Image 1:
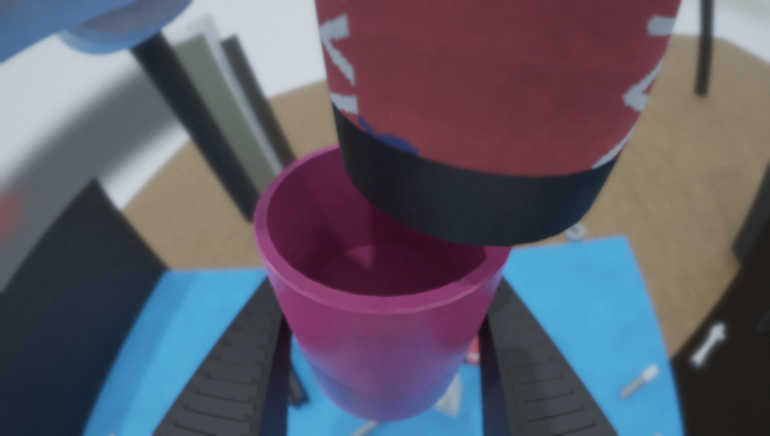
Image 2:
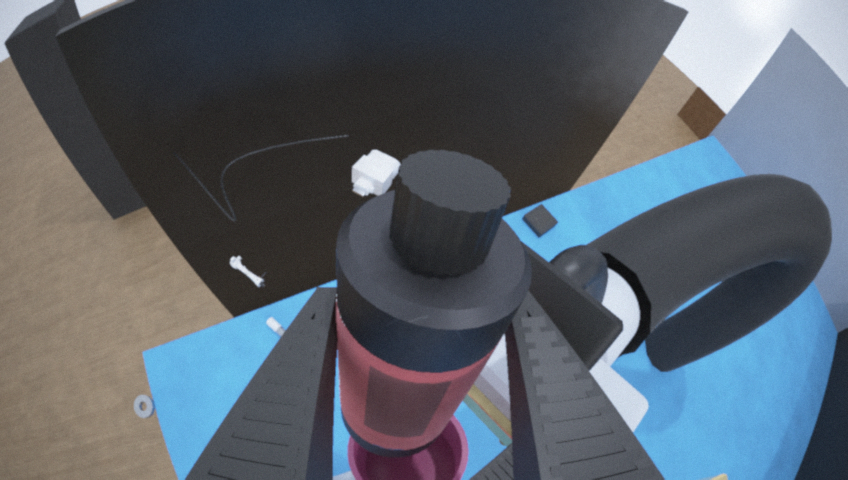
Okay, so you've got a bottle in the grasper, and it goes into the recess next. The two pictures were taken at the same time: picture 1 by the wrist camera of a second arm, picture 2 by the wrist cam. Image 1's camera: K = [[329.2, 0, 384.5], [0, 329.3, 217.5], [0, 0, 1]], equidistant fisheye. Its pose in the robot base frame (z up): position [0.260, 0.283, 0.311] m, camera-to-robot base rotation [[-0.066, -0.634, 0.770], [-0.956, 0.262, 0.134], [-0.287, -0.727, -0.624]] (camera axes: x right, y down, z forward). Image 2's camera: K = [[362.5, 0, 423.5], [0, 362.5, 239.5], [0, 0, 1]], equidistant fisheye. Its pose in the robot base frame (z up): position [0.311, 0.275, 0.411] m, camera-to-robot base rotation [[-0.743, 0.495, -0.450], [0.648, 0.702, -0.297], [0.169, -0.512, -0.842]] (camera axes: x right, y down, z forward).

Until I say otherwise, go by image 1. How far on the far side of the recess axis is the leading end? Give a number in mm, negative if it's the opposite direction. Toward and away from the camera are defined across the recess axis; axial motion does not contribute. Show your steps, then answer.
Image 1: leading end at [472, 146], recess at [384, 197]
Image 2: leading end at [393, 410], recess at [407, 449]
Let g be the gap along the axis, d the offset away from image 1's camera, and s the offset to the right in image 1
s ≈ 11.9 mm
In image 1 it looks 6.8 mm out along the axis: 0.79 g + 0.61 d - 0.09 s = 6.8
In image 2 it looks -2.1 mm across the axis (right is positive): -0.95 d - 0.31 s = -2.1
Solving: g = 11.3 mm, d = -1.7 mm
Final answer: -1.7
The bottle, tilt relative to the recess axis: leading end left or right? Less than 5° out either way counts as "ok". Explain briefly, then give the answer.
Leading end at [472, 146]
10 mm back along its center line: [483, 79]
If it were straight, that would be at [483, 73]
The difference has a component of 2.0 px left
At about 8.52 px/mm, that's 2.0 / 8.52 = 0.2 mm
Its tail end leans asin(0.2 / 10) = 1° that way, so its leading end points right
Final answer: ok
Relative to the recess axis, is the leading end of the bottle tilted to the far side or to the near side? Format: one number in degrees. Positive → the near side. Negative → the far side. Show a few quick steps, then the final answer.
If it were straight, the bottle would be seen about 63° from end-on
It's seen about 52° from end-on
Its tail end leans 63 - 52 = 11° to the near side, so its leading end points to the far side
Final answer: -11
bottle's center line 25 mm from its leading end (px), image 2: [402, 376]
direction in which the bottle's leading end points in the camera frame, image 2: [-0.17, 0.74, 0.65]
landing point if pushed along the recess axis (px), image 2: [395, 419]
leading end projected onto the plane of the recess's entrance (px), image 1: [461, 211]
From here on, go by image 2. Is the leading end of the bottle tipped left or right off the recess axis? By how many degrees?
left, 10°
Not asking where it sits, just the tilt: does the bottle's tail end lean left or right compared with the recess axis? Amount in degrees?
right, 10°
